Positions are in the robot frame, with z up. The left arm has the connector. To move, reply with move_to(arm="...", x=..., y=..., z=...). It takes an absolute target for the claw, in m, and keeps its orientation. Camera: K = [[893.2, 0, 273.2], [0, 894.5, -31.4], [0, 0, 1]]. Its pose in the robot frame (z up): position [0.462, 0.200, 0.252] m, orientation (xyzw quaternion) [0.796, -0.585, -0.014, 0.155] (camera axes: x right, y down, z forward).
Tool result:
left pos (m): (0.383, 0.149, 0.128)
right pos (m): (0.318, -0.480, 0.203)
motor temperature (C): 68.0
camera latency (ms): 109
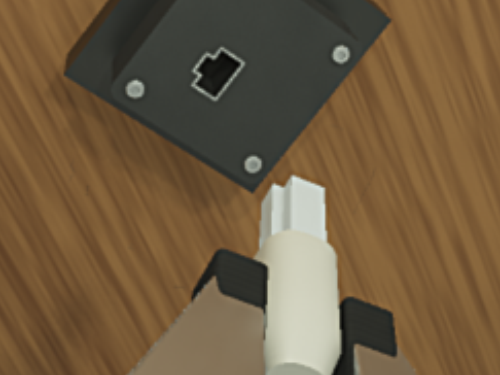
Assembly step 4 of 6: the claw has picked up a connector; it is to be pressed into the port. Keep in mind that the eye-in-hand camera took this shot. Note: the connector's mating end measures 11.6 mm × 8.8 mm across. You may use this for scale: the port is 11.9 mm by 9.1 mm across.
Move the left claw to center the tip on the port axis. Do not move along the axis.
move_to(arm="left", x=0.379, y=0.155, z=0.128)
